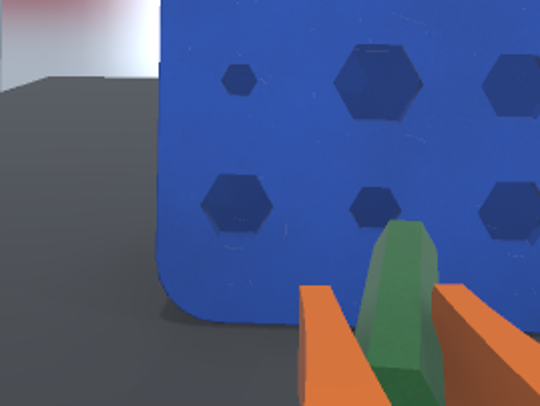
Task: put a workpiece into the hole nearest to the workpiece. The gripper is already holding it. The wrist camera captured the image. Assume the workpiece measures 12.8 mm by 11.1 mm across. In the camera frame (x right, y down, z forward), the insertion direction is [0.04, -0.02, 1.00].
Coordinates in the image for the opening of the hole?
[375, 210]
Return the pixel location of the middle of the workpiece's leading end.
[405, 247]
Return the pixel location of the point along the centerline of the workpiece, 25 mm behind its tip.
[402, 281]
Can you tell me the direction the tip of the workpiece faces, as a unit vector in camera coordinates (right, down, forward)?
[0.16, -0.03, 0.99]
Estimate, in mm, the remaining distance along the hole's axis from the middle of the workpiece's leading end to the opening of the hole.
Hard to tell from nearly end-on: about 34 to 59 mm. A side view would help.
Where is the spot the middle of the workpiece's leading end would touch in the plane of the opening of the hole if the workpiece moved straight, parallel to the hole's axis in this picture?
[387, 208]
